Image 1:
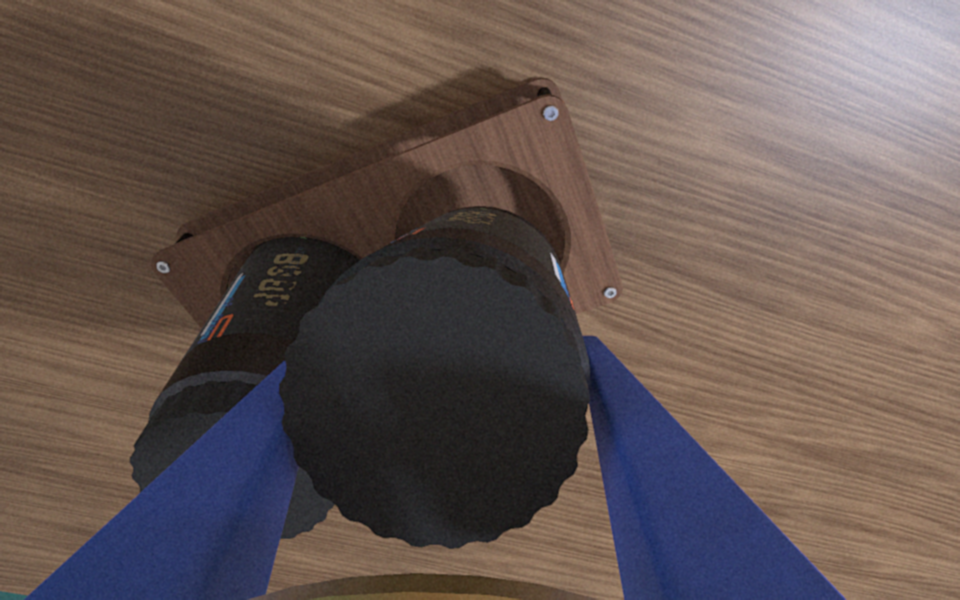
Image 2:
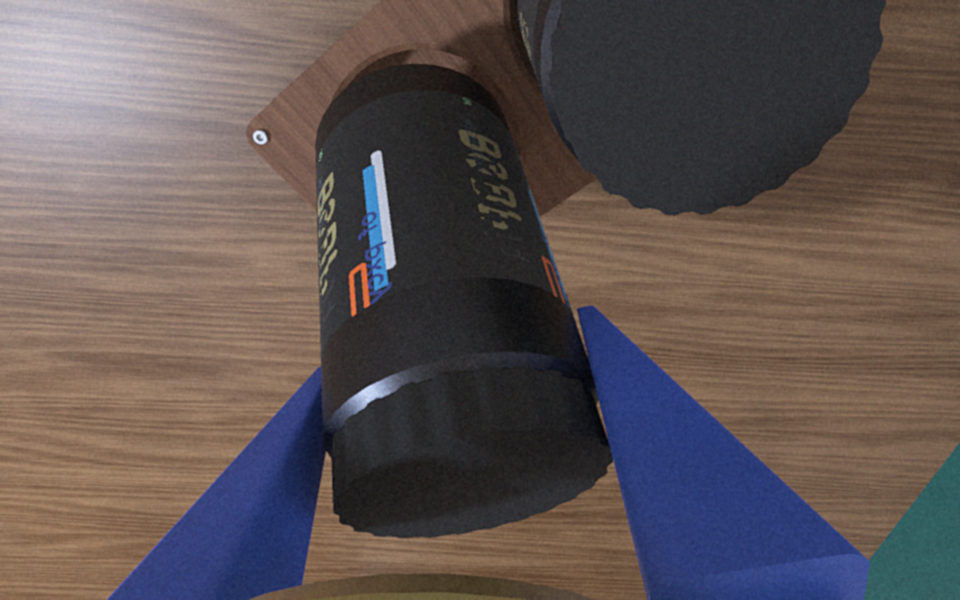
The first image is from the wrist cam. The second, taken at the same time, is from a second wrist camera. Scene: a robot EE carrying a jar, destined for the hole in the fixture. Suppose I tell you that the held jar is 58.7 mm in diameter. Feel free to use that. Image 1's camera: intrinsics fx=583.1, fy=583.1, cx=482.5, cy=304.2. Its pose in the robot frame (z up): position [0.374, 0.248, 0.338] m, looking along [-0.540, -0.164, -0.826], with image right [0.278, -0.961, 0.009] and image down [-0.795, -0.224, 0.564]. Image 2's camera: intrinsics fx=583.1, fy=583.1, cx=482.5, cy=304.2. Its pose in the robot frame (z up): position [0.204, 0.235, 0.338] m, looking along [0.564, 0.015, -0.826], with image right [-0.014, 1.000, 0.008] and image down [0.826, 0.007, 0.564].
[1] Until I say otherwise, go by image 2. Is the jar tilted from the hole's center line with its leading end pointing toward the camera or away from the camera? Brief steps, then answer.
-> Leading end at (414, 148)
50 mm back along its center line: (436, 272)
If it were straight, that would be at (395, 221)
The difference has a component of 46.3 px away from the camera
At about 3.54 px/mm, that's 46.3 / 3.54 = 13.1 mm
Its rear end leans asin(13.1 / 50) = 15° that way, so its leading end points toward the camera
Answer: Toward
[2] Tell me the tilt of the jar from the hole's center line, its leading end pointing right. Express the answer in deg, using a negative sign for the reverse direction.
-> -15
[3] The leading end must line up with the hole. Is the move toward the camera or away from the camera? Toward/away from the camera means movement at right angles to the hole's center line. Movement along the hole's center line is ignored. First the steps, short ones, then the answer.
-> Image 2: leading end at (414, 148), hole at (426, 151)
Image 1: leading end at (480, 288), hole at (480, 248)
Let g be the gap along the axis, d the offset away from image 2's camera, and s the offset to the right in image 2
s ≈ -3.9 mm
In image 2 it looks 0.1 mm out along the axis: 0.35 g + 0.94 d + 0.03 s = 0.1
In image 1 it looks 14.3 mm out along the axis: 0.48 g - 0.75 d - 0.46 s = 14.3
Solving: g = 16.7 mm, d = -6.0 mm
Answer: Away
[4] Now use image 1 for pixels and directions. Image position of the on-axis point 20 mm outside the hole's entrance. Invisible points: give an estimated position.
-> (480, 276)
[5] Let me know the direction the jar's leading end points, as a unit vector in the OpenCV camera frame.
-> [0.08, -0.23, 0.97]
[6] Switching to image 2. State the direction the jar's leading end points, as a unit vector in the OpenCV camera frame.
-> [-0.19, -0.79, 0.58]
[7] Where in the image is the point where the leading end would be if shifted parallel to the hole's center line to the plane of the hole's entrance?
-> (418, 131)
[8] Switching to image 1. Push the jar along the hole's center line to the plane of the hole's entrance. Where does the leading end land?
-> (480, 264)
